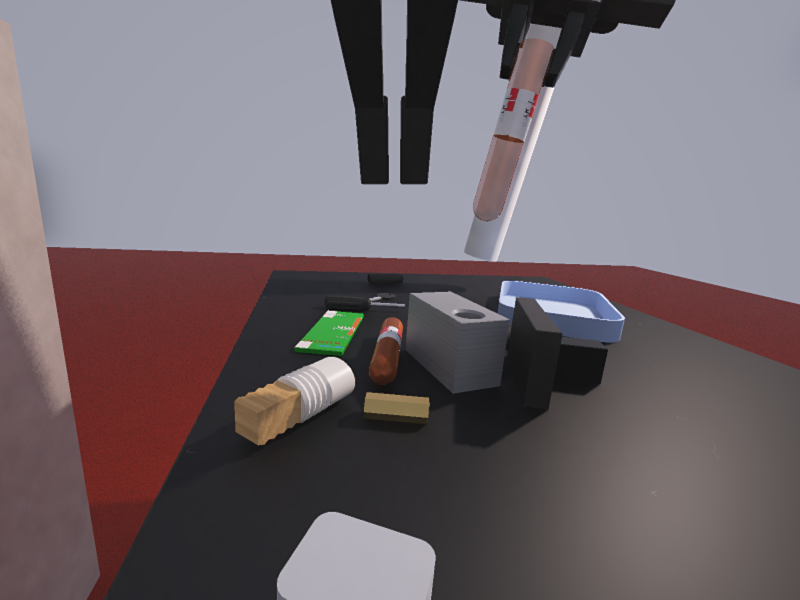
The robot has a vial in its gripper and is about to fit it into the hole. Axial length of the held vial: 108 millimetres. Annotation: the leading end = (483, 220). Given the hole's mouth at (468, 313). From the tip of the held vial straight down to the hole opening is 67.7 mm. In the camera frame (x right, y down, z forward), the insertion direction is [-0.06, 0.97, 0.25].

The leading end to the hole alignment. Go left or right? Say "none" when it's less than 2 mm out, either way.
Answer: left
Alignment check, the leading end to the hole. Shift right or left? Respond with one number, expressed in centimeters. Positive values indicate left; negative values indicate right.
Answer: 0.28
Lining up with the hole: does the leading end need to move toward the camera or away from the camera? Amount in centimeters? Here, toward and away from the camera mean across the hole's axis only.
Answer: Can't tell exactly from this view: somewhere between 0.20 cm toward and 1.00 cm away. A closer look or another angle would help.
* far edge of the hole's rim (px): (468, 310)
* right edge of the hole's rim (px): (482, 315)
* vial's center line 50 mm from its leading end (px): (506, 144)
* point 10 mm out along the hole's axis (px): (469, 300)
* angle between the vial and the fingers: 22°
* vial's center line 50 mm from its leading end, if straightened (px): (492, 143)
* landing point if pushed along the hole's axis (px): (472, 314)
